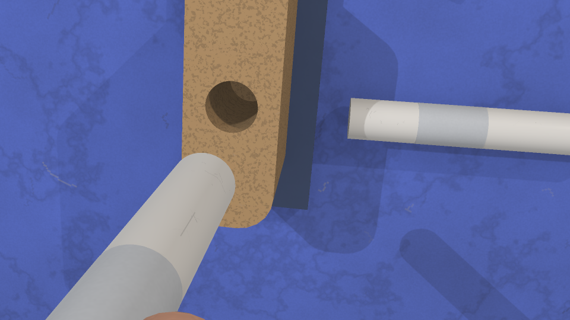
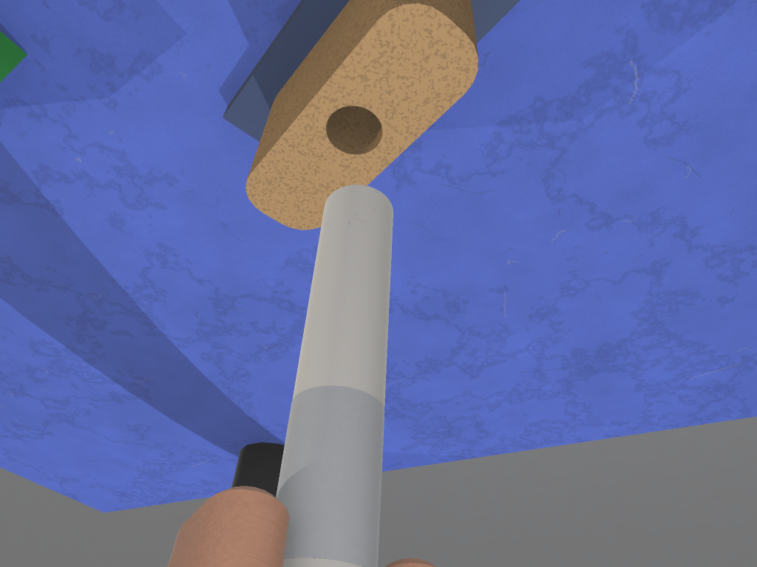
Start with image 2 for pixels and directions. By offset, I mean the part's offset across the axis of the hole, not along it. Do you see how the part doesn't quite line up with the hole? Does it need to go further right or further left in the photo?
It needs to go further left.

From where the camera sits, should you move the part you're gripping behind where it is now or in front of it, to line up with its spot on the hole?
Behind

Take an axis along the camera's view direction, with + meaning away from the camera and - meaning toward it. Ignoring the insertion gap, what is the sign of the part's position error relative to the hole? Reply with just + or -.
-

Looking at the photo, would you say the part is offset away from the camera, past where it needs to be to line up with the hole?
No
